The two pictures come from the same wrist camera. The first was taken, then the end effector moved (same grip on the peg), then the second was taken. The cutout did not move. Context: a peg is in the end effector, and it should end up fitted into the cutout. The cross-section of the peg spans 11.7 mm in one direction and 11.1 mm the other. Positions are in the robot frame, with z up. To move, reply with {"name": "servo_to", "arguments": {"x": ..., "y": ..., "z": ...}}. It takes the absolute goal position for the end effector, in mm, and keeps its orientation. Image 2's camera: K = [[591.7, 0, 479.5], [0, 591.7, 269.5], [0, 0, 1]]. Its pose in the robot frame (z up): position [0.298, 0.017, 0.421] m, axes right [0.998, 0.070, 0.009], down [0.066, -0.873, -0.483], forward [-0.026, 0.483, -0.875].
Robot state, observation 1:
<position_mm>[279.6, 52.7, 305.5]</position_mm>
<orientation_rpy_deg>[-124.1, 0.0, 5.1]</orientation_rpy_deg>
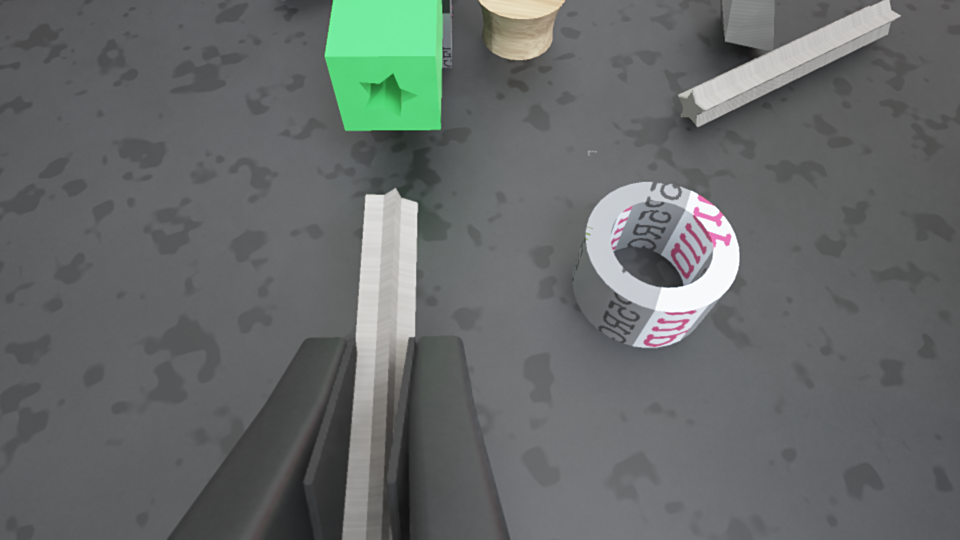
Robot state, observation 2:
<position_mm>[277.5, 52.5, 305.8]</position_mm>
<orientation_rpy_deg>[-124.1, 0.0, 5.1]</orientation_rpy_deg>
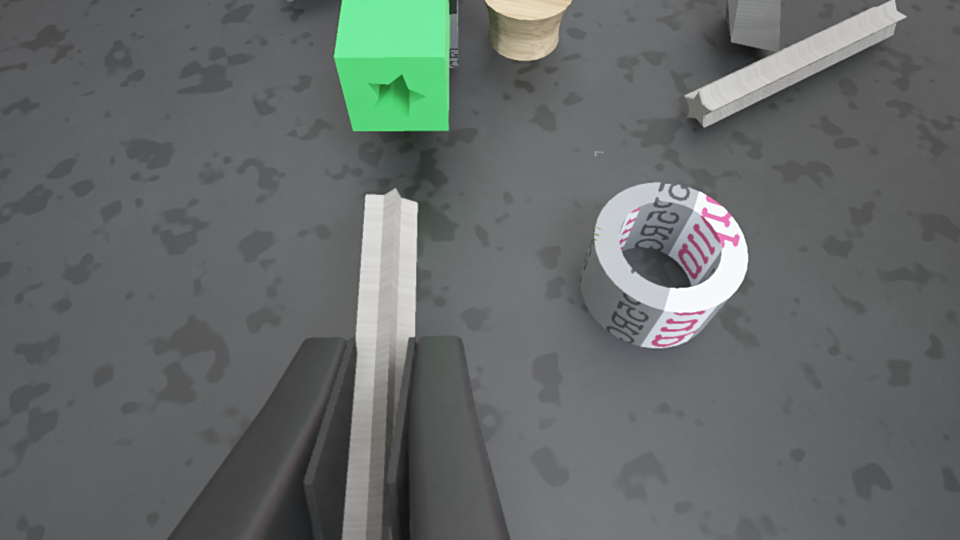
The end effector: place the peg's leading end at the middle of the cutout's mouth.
{"name": "servo_to", "arguments": {"x": 274.9, "y": 82.4, "z": 308.6}}

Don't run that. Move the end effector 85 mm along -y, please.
{"name": "servo_to", "arguments": {"x": 277.5, "y": -32.5, "z": 305.8}}

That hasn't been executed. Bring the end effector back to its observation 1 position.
{"name": "servo_to", "arguments": {"x": 279.6, "y": 52.7, "z": 305.5}}
